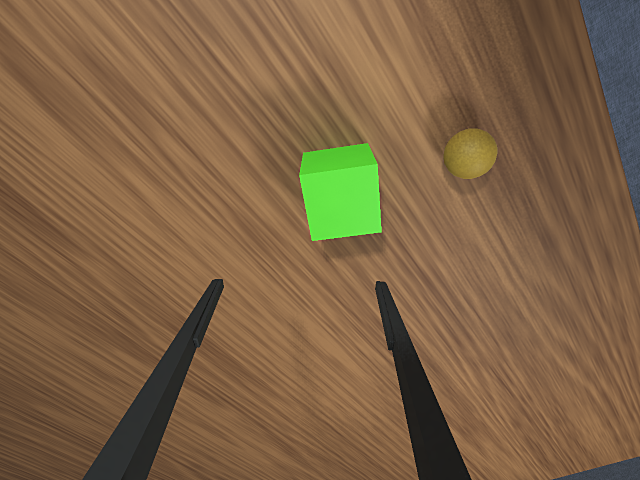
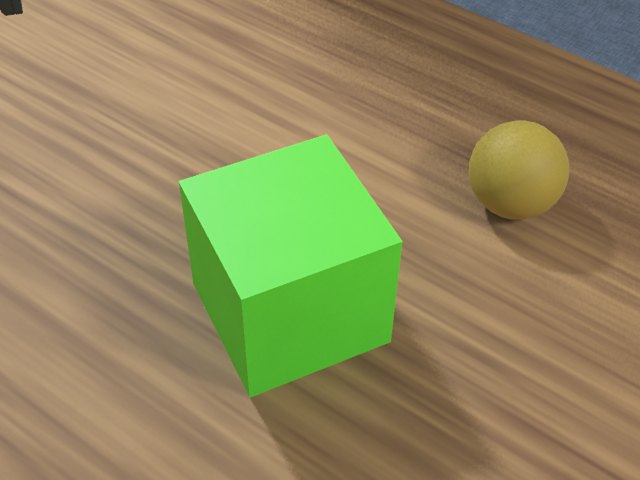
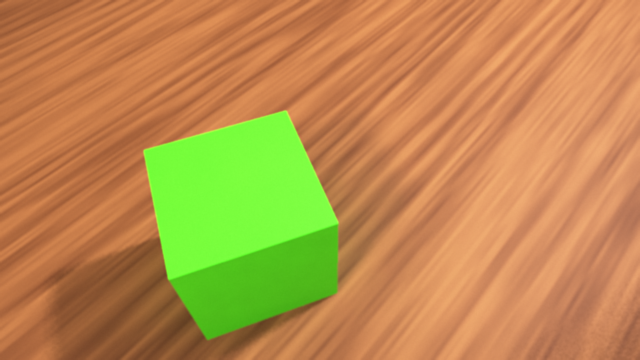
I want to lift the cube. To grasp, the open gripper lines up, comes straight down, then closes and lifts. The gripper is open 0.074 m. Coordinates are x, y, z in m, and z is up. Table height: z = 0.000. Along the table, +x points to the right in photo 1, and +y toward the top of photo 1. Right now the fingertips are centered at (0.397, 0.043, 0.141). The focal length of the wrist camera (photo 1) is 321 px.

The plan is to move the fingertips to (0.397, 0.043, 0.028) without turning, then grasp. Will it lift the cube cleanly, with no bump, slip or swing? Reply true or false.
false

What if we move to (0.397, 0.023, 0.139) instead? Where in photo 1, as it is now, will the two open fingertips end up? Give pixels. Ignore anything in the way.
(230, 309) and (371, 311)

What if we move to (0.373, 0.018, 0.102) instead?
(208, 274) and (324, 276)

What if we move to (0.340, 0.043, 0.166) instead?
(74, 318) and (249, 320)

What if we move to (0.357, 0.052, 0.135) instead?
(143, 259) and (294, 261)
